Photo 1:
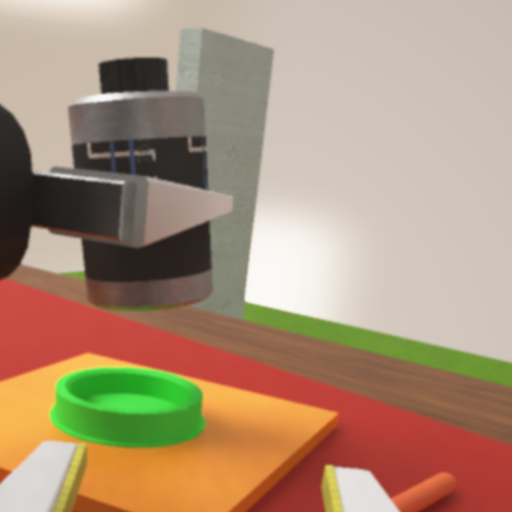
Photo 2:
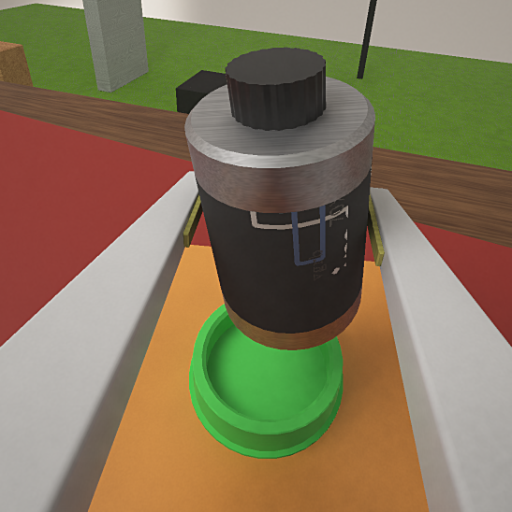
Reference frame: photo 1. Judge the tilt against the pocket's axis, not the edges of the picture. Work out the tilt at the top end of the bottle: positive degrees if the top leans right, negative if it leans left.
-8°
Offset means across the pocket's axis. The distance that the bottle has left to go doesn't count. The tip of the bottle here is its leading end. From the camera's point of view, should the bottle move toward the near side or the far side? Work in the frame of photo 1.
Toward the far side.
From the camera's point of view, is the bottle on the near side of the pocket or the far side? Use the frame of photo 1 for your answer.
The near side.
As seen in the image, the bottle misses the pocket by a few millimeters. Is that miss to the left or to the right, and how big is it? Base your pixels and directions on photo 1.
To the right, 6.0 mm
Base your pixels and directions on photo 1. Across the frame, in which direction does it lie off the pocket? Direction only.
right
